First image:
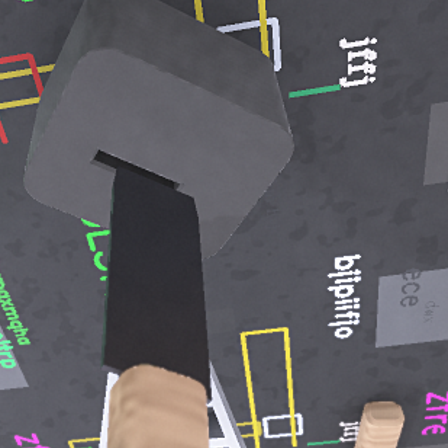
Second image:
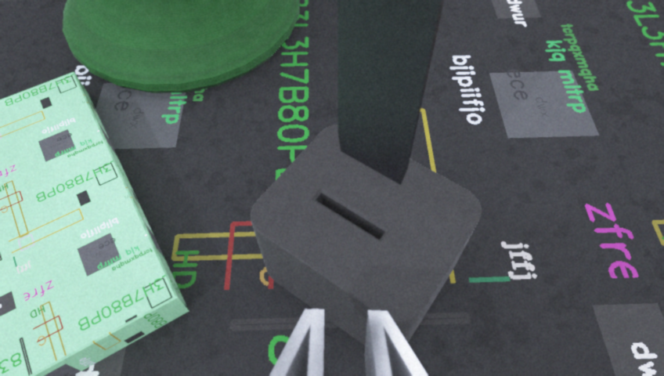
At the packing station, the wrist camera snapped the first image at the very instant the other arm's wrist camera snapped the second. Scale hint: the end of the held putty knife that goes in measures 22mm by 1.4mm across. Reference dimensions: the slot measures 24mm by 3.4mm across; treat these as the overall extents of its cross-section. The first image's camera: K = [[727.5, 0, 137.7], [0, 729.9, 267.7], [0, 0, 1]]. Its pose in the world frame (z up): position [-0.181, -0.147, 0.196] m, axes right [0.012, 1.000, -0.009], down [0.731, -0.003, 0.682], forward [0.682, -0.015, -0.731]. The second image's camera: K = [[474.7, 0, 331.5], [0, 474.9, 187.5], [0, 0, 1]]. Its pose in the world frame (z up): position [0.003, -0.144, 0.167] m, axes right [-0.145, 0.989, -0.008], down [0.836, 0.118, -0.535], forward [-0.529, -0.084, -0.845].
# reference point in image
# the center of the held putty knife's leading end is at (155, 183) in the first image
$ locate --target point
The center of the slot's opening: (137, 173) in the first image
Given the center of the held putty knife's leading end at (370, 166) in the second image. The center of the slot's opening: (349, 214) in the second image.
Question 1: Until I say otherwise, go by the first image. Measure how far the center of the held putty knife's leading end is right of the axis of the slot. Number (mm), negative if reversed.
+4.6
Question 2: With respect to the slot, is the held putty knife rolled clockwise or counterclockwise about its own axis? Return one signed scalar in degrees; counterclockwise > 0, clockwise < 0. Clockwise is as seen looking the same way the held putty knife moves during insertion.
0
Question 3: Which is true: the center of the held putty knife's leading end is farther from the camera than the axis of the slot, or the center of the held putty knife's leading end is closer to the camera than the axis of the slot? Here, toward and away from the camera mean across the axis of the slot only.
closer
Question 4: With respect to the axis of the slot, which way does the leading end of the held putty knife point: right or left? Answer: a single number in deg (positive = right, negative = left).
0
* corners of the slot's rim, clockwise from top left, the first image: (98, 151), (180, 186), (174, 195), (93, 161)
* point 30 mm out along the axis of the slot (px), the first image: (136, 249)
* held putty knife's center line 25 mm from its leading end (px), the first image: (156, 252)
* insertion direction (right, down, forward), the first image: [0.01, -0.68, 0.73]
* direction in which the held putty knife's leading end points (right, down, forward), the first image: [0.01, -0.68, 0.73]
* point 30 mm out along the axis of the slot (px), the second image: (352, 156)
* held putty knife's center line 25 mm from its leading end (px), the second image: (376, 108)
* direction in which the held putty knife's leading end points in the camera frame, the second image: [0.01, 0.53, 0.85]
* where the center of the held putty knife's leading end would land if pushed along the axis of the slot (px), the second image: (367, 194)
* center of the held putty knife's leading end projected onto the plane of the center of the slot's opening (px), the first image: (155, 148)
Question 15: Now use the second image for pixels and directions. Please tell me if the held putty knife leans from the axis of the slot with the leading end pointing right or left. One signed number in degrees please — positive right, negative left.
0
